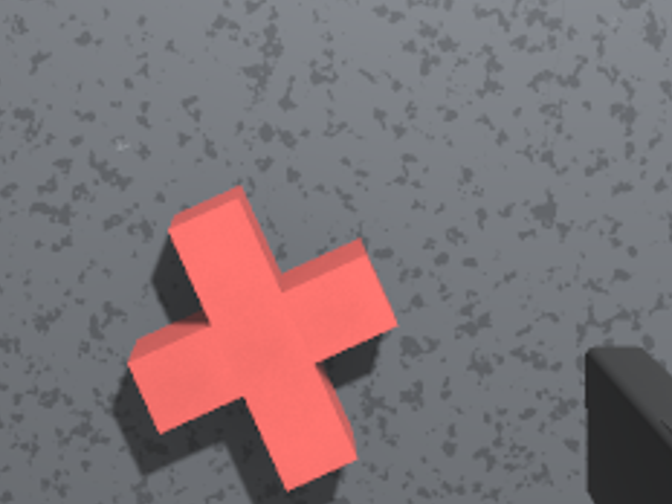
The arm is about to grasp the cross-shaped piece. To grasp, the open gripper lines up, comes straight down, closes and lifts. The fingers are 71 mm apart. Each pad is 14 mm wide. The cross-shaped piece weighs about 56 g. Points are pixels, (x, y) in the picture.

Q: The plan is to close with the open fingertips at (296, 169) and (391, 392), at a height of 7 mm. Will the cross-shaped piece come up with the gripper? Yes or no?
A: Yes
